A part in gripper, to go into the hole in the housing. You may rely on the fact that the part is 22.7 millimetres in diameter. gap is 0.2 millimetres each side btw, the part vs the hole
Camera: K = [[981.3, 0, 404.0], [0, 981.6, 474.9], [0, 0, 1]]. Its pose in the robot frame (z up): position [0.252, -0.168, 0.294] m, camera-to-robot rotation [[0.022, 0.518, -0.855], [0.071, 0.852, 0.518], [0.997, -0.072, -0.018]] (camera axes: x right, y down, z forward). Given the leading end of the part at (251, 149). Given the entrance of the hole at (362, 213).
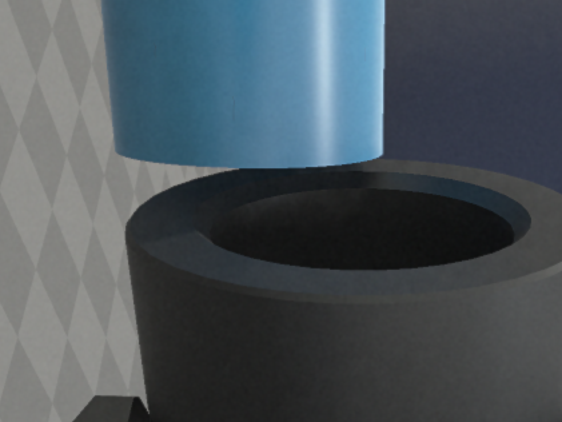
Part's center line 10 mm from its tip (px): (246, 22)
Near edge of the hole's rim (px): (373, 264)
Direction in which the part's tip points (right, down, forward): [-0.03, 0.91, 0.42]
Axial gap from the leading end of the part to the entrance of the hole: 2 mm
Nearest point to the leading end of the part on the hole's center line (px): (362, 192)
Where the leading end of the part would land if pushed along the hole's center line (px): (252, 168)
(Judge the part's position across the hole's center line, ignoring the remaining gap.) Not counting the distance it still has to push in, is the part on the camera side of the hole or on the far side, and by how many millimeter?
On the far side, 14 mm.
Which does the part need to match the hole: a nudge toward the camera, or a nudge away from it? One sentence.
It needs a nudge toward the camera.
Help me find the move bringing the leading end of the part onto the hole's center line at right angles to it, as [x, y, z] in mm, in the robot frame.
[13.2, 0.8, 9.8]
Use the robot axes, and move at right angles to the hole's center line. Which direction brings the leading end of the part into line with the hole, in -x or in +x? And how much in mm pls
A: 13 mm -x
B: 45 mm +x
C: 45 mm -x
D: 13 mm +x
D
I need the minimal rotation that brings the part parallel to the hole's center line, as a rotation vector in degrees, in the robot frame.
[1, 1, 6]
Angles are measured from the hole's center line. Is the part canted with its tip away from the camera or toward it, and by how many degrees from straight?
Tip toward the camera, 6°
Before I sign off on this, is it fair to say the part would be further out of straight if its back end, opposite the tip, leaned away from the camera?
Yes
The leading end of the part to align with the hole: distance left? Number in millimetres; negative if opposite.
-9
